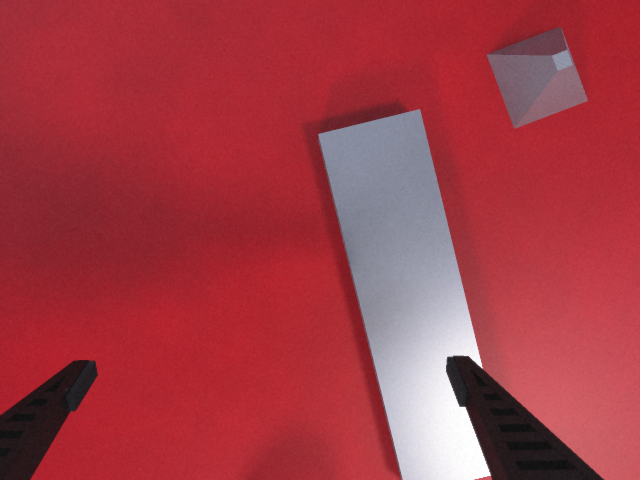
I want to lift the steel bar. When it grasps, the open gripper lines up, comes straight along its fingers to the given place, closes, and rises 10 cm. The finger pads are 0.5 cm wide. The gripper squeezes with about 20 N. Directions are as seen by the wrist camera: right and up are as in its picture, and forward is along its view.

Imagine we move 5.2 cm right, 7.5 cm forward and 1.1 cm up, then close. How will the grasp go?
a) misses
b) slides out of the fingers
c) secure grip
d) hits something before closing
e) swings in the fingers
c

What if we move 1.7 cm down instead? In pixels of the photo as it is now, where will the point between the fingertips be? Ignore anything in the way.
(271, 424)

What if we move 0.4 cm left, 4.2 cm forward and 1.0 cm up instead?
(271, 312)
